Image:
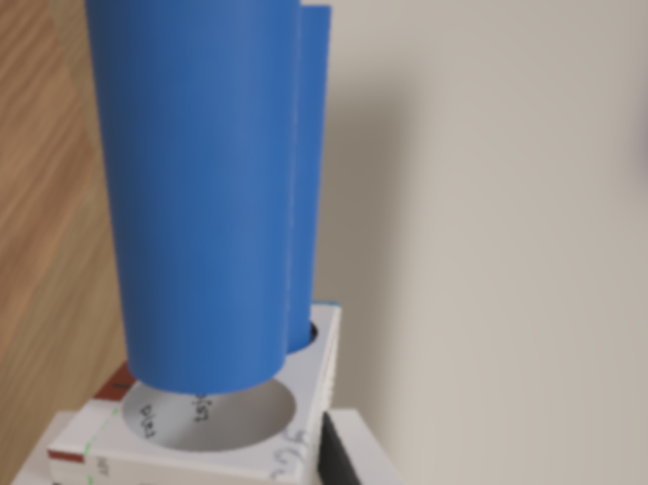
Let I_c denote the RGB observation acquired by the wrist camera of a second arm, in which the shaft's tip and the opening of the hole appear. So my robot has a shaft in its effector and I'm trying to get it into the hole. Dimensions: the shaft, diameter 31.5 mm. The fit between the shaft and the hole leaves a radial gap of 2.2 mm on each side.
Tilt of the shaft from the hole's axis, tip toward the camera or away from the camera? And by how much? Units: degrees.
0°
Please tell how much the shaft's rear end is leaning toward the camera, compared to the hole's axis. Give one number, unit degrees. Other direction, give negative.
0
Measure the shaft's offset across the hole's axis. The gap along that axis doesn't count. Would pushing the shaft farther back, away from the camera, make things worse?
Yes
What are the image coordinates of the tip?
(206, 356)
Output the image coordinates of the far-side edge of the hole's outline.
(207, 365)
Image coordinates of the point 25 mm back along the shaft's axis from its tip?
(201, 228)
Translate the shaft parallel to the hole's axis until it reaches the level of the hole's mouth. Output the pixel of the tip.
(207, 398)
